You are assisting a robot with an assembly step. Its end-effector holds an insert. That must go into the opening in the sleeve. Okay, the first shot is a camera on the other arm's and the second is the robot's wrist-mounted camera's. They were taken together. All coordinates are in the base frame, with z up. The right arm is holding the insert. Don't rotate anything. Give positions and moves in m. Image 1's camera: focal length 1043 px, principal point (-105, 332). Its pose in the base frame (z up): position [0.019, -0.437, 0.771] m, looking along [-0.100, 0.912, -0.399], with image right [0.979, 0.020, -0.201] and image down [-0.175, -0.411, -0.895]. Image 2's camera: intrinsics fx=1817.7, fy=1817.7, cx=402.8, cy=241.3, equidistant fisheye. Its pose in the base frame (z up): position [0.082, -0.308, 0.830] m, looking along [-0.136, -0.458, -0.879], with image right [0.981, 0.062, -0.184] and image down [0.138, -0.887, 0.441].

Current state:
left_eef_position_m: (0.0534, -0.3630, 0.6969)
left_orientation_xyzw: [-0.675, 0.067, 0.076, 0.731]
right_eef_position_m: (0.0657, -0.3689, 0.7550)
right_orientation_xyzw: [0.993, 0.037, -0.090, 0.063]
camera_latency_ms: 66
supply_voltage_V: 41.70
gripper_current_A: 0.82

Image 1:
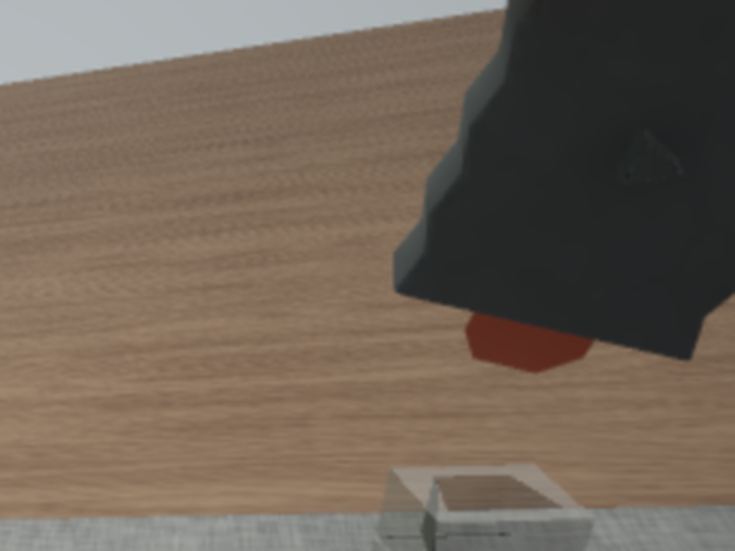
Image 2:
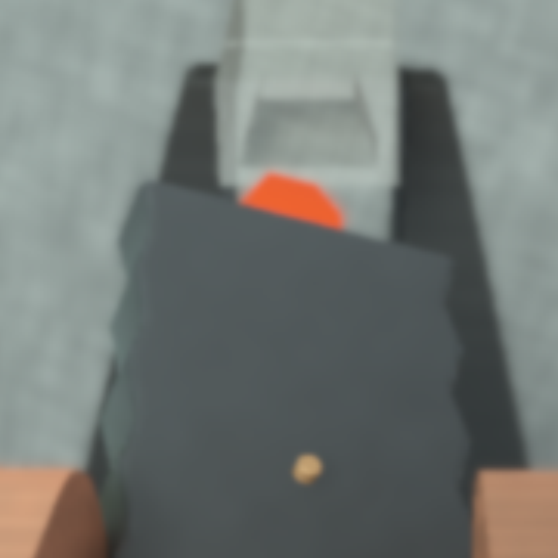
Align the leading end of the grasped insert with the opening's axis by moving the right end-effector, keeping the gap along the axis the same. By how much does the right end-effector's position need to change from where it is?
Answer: (0.0010, -0.0013, -0.0002)

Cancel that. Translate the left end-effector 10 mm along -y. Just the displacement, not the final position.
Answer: (0.0000, -0.0100, 0.0000)
